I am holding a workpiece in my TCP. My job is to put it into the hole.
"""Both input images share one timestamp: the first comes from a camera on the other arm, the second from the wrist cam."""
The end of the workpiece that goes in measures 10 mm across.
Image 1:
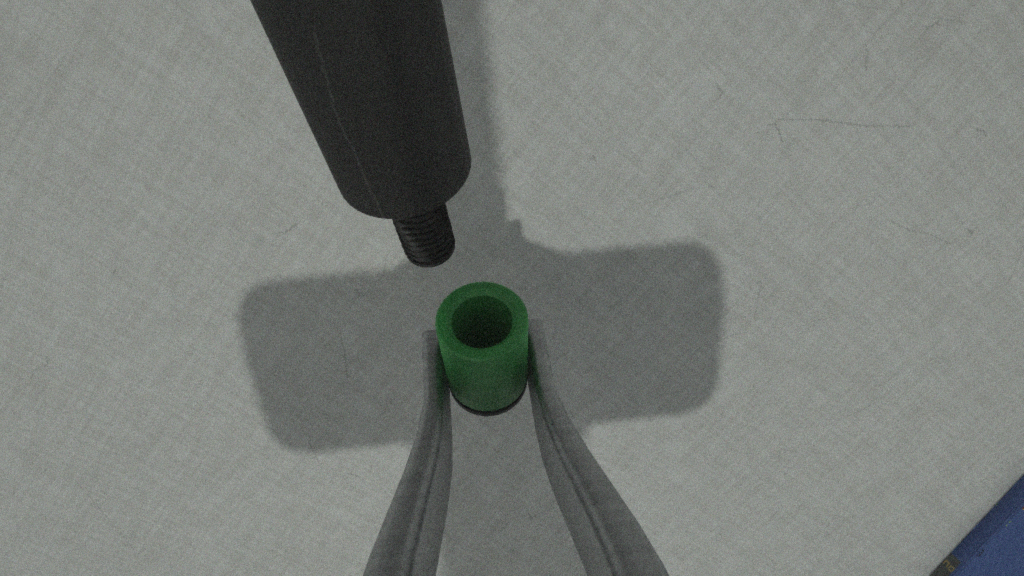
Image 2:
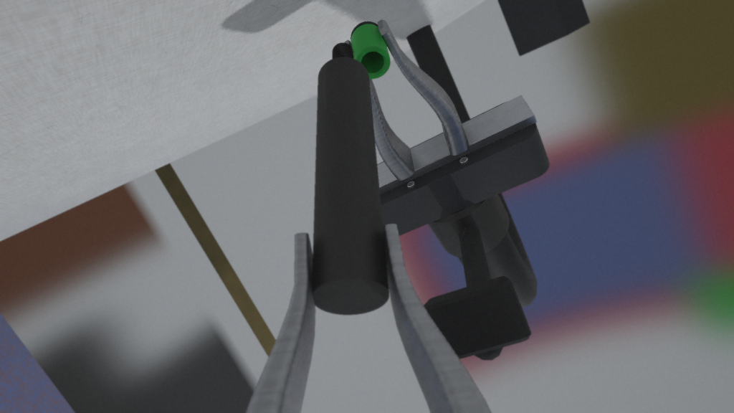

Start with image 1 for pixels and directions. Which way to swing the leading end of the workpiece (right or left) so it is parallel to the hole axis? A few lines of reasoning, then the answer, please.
Leading end at (430, 247)
30 mm back along its center line: (391, 127)
If it were straight, that would be at (405, 125)
The difference has a component of 13.8 px left
At about 6.73 px/mm, that's 13.8 / 6.73 = 2.1 mm
Its back end leans asin(2.1 / 30) = 4° that way, so its leading end points right
So: Left
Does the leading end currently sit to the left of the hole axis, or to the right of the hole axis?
Left
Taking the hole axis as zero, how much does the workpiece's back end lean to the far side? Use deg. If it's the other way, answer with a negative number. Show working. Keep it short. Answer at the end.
If it were straight, the workpiece would be seen about 39° from end-on
It's seen about 39° from end-on
Its back end leans 39 - 39 = 0°
So: 0
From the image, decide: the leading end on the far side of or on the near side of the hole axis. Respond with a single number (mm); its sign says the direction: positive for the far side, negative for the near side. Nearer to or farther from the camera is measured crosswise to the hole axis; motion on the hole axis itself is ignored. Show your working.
Image 1: leading end at (430, 247), hole at (481, 318)
Image 2: leading end at (342, 52), hole at (372, 63)
Let g be the gap along the axis, d the offset away from image 1's camera, and s the offset to the right in image 1
s ≈ -7.3 mm
In image 1 it looks 14.6 mm out along the axis: 0.52 g + 0.85 d + 0.05 s = 14.6
In image 2 it looks -8.1 mm out along the axis: 0.51 g - 0.8 d - 0.31 s = -8.1
Solving: g = 3.7 mm, d = 15.3 mm
So: 15.3
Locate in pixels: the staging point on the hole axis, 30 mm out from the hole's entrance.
(469, 210)
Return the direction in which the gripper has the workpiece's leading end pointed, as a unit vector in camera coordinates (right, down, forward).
[0.08, 0.53, 0.84]
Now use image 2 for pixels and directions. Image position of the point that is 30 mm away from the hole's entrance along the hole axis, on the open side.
(380, 99)
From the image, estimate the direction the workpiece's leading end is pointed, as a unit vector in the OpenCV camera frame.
[-0.05, -0.78, 0.63]
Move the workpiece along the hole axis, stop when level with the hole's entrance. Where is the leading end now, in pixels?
(342, 47)
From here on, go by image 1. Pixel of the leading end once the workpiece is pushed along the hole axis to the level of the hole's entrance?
(432, 259)
